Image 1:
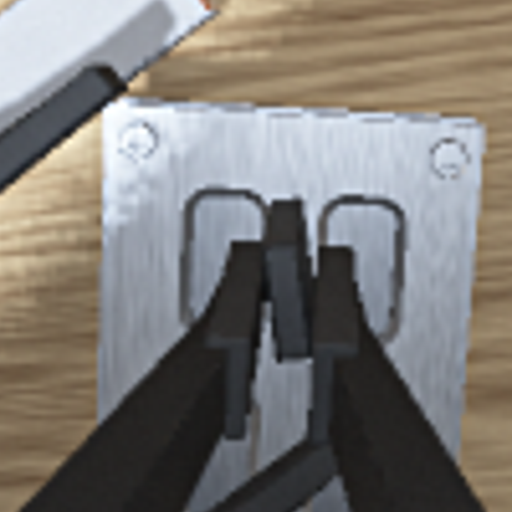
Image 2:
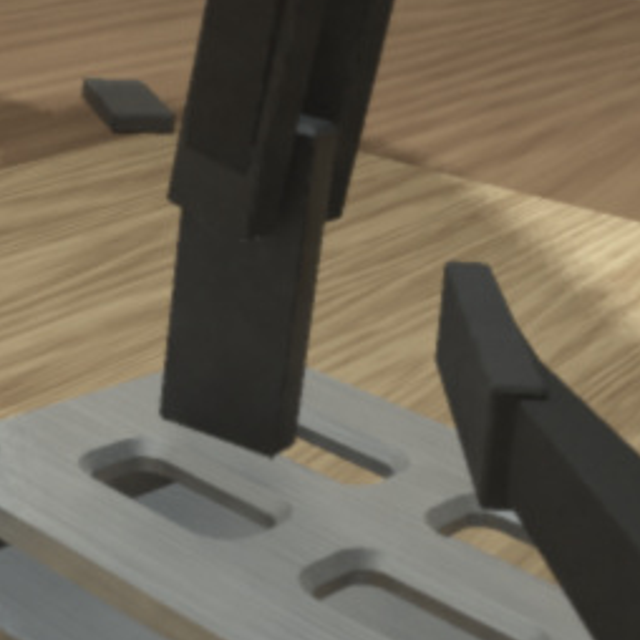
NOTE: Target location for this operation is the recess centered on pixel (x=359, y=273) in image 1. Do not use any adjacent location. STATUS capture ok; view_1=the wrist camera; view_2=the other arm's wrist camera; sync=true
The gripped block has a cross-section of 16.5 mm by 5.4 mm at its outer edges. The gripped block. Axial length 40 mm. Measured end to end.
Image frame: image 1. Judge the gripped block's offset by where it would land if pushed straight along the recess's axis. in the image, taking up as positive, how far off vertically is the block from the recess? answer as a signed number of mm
+4.5 mm
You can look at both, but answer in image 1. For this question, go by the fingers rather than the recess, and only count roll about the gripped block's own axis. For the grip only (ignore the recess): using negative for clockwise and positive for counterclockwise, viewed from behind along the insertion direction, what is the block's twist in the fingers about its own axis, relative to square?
11°
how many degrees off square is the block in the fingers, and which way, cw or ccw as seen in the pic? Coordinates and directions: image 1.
11° ccw
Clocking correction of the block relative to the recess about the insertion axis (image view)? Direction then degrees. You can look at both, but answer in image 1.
CW 11 deg
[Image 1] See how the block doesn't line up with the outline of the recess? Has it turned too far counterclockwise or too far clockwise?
counterclockwise
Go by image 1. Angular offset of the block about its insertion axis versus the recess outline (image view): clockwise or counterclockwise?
counterclockwise
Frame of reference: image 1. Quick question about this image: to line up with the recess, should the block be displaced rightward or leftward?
It should be displaced rightward.
